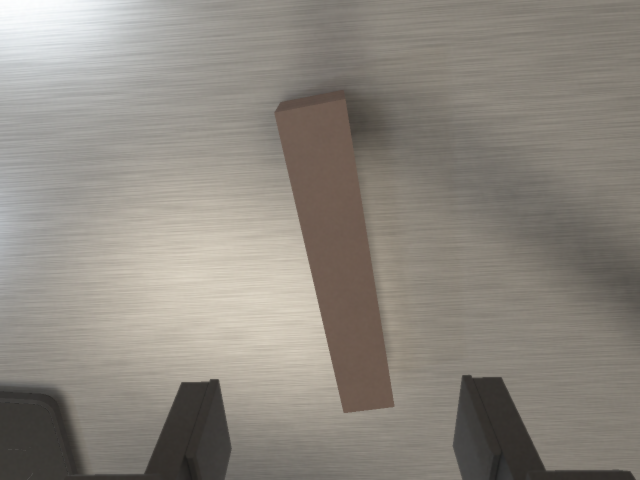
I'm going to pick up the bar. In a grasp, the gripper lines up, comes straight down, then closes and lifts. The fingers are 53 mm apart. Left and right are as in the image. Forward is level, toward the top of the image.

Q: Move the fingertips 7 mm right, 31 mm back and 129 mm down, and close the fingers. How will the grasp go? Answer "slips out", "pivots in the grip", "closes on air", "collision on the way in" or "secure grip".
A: secure grip

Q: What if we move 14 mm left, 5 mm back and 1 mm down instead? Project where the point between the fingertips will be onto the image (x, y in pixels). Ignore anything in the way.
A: [279, 423]
